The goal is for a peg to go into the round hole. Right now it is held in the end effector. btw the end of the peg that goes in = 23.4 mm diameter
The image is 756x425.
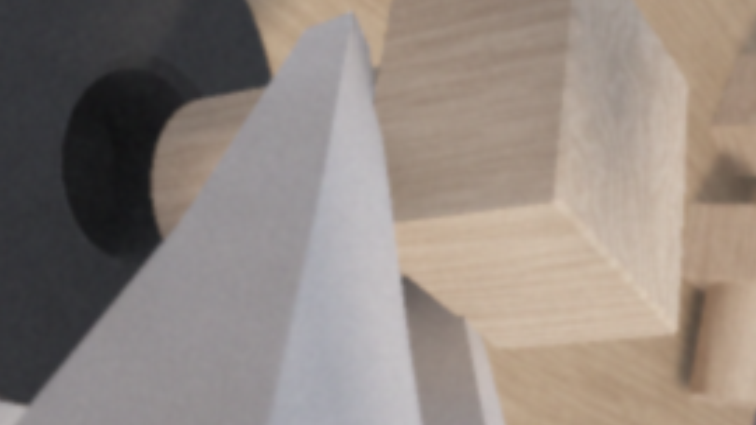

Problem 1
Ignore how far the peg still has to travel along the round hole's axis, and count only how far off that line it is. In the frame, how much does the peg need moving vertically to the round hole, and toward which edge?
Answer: 3.9 mm, toward the top edge
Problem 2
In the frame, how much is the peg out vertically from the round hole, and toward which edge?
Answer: 3.9 mm, toward the bottom edge
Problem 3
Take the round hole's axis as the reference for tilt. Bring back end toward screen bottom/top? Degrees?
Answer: Toward screen bottom, 5.1°
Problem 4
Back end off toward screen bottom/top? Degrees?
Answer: Toward screen top, 5.1°
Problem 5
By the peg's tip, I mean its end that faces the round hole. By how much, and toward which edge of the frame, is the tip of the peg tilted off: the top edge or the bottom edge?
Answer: 5.1° toward the bottom edge
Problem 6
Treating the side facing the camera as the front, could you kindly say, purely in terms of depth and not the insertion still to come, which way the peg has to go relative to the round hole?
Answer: Toward the front
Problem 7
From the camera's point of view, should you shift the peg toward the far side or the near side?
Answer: The near side
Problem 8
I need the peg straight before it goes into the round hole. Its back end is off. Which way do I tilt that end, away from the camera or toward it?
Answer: Toward the camera.
